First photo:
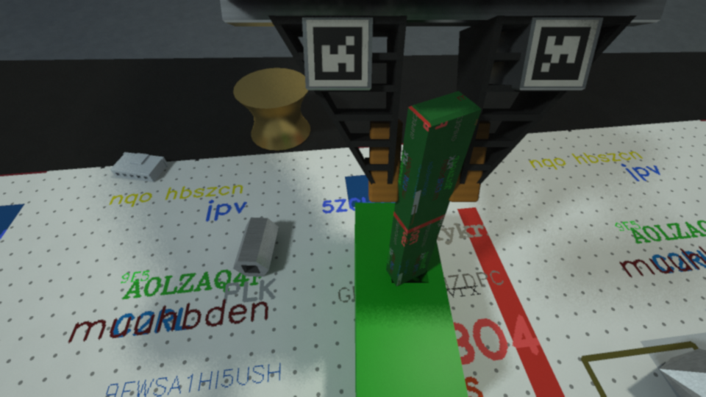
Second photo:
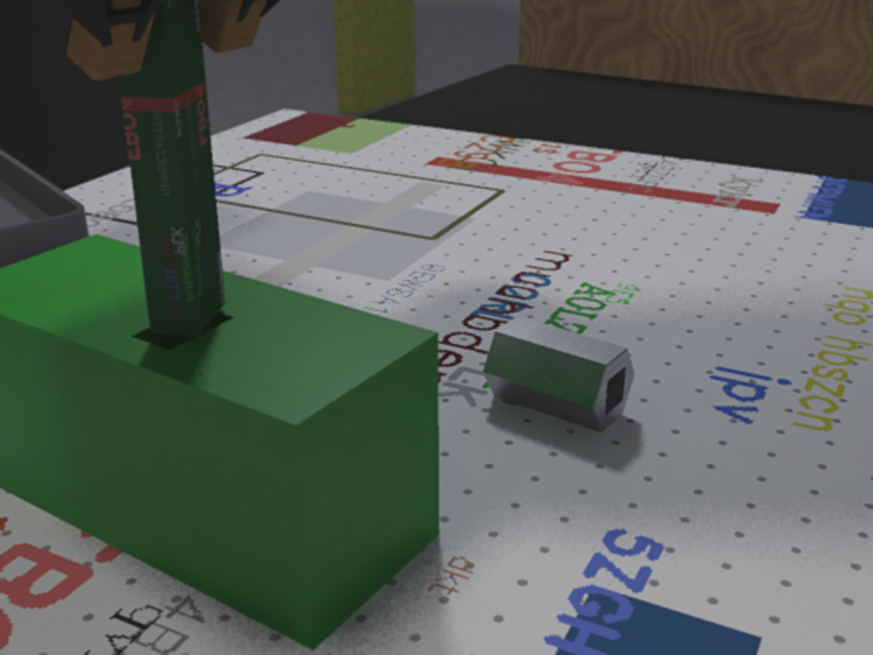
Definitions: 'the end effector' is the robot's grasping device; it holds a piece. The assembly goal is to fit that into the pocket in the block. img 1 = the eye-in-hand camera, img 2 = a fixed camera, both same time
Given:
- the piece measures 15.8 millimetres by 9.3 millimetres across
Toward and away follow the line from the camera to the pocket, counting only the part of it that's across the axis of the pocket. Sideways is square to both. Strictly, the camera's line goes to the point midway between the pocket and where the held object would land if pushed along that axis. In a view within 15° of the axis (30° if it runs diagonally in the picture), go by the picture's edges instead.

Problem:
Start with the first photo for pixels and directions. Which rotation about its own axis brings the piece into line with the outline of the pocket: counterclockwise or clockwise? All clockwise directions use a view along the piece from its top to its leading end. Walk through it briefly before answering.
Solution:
Across its leading end, its midline runs from [392, 278] to [418, 266]
Matched to the pocket, that would run from [390, 272] to [420, 271]
So it's rolled about 26° counterclockwise
Final answer: Clockwise

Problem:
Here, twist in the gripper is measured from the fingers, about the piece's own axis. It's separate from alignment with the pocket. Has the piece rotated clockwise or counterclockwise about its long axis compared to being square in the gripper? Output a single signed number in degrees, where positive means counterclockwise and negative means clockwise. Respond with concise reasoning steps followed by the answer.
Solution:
Across its leading end, its midline runs from [392, 278] to [418, 266]
Square in the fingers, that would run from [390, 272] to [420, 271]
So it's rolled about 26° counterclockwise
Final answer: +26

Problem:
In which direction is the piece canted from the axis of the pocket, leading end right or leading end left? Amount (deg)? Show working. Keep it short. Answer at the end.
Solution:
Leading end at [405, 272]
50 mm back along its center line: [421, 204]
If it were straight, that would be at [424, 204]
The difference has a component of 2.7 px left
At about 2.94 px/mm, that's 2.7 / 2.94 = 0.9 mm
Its top leans asin(0.9 / 50) = 1° that way, so its leading end points right
Final answer: 1 degree right

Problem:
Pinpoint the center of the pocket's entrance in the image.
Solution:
[409, 272]

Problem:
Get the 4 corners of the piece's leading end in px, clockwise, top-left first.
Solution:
[388, 271], [413, 260], [422, 272], [396, 284]

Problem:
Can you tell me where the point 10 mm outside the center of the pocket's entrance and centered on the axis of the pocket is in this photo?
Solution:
[412, 261]

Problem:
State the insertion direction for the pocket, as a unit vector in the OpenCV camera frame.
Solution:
[0.00, 0.64, 0.77]

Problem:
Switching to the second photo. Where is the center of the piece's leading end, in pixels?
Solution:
[189, 322]

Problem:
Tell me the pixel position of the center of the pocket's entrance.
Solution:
[183, 326]

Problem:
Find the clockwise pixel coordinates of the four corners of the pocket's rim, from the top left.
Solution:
[130, 336], [196, 305], [234, 317], [169, 350]

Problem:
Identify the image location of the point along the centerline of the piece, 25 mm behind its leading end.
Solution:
[176, 199]

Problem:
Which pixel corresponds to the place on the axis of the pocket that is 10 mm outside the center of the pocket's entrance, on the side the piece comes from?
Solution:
[177, 279]

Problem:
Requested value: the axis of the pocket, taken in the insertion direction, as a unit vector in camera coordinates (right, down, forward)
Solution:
[0.01, 0.90, 0.43]

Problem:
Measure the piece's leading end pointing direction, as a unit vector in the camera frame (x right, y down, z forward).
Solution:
[0.00, 0.91, 0.42]

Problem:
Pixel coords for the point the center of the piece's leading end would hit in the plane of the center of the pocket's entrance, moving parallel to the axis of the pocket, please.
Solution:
[190, 323]

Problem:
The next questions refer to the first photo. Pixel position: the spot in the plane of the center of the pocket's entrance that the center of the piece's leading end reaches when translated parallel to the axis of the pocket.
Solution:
[405, 272]

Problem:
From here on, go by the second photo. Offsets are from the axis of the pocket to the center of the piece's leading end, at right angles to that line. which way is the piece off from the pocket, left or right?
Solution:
right

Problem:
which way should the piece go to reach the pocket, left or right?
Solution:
left

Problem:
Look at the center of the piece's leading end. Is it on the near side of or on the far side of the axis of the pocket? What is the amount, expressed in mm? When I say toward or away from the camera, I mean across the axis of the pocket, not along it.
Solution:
1.1 mm to the far side
